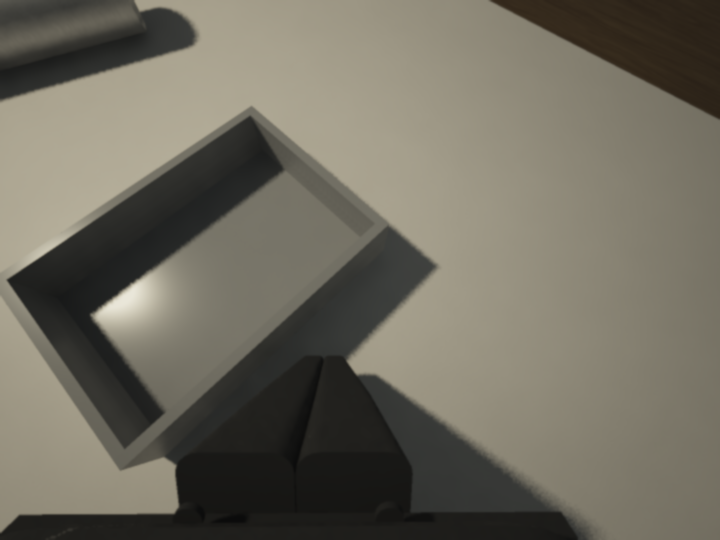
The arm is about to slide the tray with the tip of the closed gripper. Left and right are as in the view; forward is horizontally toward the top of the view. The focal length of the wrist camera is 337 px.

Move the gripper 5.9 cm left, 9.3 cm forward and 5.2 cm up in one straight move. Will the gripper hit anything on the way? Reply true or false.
true

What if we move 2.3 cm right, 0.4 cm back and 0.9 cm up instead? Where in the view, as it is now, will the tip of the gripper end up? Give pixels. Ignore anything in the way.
(386, 384)
